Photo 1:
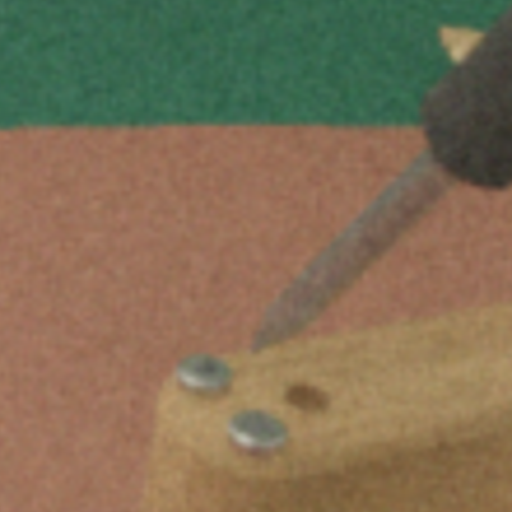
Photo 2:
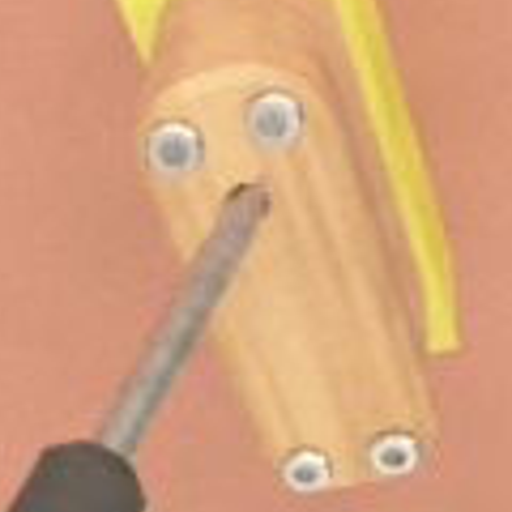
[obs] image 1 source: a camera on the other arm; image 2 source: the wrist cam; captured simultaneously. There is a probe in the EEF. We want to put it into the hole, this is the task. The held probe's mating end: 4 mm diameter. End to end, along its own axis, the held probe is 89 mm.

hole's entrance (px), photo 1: (307, 398)
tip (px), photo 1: (251, 351)
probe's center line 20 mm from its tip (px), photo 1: (372, 234)
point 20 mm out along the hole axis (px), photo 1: (343, 215)
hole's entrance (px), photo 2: (246, 204)
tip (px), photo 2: (264, 176)
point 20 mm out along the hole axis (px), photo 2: (235, 332)
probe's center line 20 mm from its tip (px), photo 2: (167, 347)
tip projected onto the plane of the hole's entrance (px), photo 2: (266, 152)
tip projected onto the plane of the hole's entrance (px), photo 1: (245, 387)
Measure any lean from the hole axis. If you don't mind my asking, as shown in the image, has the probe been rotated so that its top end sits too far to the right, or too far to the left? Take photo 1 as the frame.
Its top end sits 26° too far to the right.
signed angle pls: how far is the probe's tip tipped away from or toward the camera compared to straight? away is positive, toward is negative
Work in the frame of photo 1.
+16°
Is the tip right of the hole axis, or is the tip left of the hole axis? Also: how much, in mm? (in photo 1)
left, 6.1 mm
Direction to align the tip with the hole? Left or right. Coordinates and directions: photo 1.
right
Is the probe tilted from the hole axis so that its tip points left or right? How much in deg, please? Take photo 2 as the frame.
right, 21°
